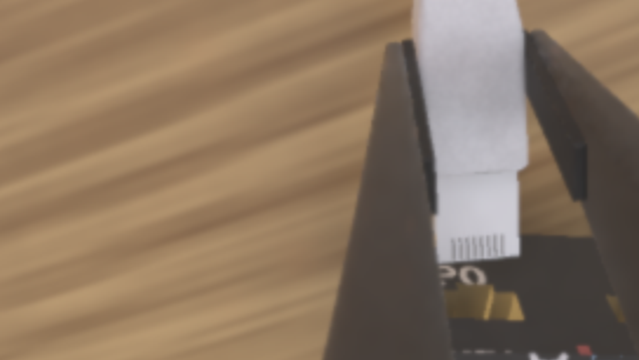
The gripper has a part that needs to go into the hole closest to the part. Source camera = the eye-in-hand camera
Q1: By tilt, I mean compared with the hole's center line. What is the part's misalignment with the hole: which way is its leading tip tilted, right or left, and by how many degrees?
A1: Right, 12 degrees
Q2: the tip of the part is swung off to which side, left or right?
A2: right
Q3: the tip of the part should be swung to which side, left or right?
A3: left
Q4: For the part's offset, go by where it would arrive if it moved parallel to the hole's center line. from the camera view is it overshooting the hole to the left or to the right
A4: to the left
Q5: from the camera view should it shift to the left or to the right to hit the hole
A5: to the right
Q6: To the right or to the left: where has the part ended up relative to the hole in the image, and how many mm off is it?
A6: To the left, 2.3 mm
